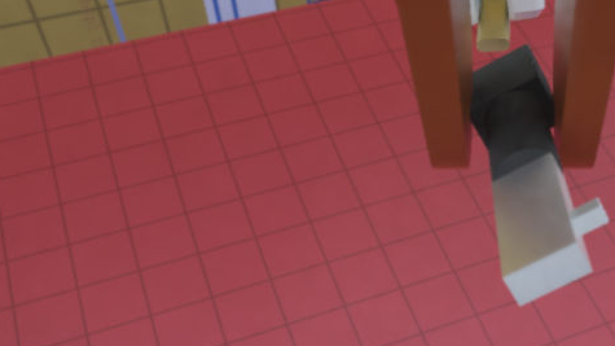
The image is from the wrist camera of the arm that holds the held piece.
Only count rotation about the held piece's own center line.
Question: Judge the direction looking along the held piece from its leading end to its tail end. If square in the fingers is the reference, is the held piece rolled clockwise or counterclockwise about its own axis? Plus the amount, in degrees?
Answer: 27° clockwise

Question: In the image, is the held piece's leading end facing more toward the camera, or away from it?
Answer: away

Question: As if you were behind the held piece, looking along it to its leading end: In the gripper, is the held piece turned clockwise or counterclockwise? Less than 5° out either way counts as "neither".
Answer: counterclockwise
